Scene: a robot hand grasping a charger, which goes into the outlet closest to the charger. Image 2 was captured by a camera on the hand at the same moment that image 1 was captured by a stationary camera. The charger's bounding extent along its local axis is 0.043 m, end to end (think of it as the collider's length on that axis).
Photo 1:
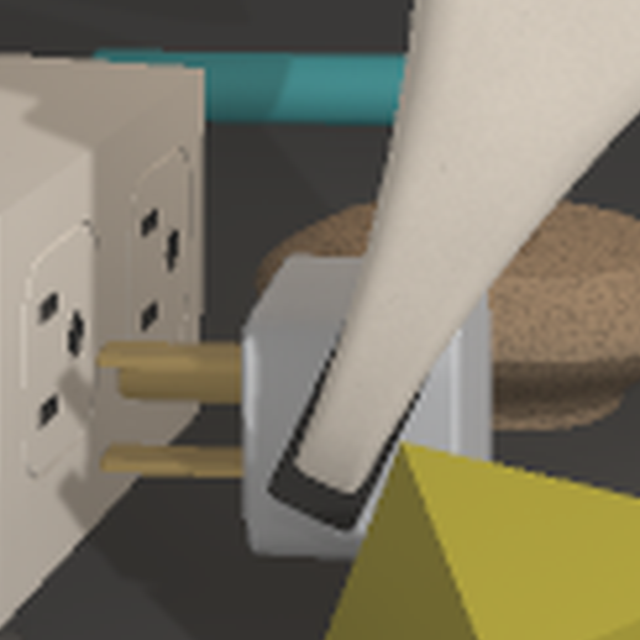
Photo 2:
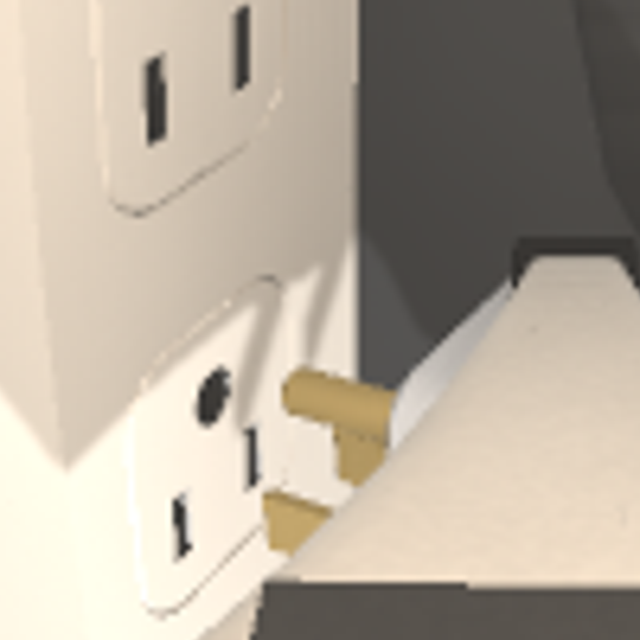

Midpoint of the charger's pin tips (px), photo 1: (111, 393)
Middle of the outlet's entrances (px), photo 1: (61, 347)
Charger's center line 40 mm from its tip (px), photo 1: (449, 407)
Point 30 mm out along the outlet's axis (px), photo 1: (307, 373)
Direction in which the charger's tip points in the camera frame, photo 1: [-0.96, 0.00, 0.29]
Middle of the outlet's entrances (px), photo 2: (216, 447)
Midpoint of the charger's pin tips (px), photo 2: (298, 440)
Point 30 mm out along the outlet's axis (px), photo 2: (498, 546)
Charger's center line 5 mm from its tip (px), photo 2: (341, 453)
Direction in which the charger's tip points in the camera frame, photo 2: [-0.91, -0.18, 0.38]
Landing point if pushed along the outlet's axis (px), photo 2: (244, 421)
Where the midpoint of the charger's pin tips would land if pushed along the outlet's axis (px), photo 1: (61, 387)
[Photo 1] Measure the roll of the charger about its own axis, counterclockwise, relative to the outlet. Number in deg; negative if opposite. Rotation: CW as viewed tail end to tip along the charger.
0
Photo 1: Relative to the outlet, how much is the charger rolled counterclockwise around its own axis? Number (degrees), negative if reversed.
0
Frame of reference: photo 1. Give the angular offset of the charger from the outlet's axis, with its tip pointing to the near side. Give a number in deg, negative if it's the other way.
4
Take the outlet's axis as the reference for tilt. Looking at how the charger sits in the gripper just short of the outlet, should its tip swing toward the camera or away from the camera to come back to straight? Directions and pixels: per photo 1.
Its tip should swing 4° away from the camera.
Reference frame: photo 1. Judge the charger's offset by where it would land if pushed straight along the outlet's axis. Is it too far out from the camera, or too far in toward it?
Too far out from the camera, 1.5 mm.
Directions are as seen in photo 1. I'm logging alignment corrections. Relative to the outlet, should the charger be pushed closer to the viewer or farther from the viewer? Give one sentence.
It should be pushed closer to the viewer.
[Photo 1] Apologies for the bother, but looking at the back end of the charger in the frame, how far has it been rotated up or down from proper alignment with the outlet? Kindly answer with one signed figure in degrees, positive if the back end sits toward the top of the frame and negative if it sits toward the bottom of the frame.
+4°
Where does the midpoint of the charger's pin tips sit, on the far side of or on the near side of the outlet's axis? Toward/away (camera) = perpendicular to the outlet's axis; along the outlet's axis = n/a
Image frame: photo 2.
Far side
